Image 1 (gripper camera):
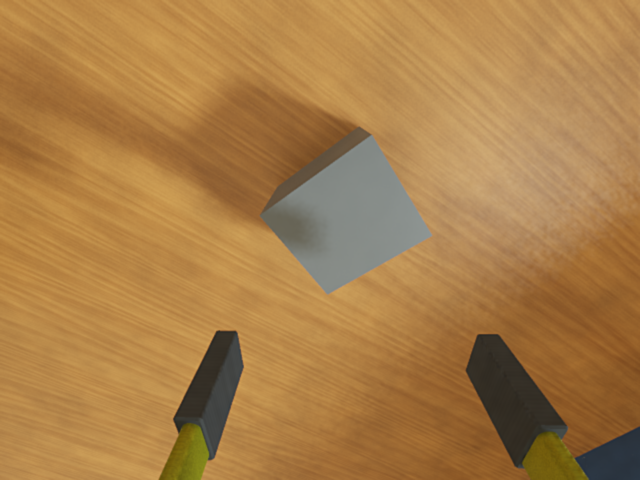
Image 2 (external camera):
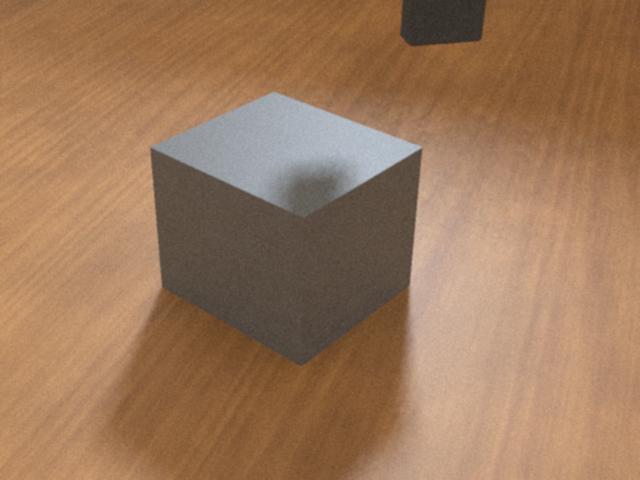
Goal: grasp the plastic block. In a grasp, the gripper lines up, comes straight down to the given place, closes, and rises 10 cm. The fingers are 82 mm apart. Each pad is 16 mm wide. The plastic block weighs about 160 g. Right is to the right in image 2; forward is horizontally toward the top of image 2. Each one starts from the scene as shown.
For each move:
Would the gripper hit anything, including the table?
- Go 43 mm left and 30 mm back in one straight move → No.
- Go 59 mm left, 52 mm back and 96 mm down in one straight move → Yes.
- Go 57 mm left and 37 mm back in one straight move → No.
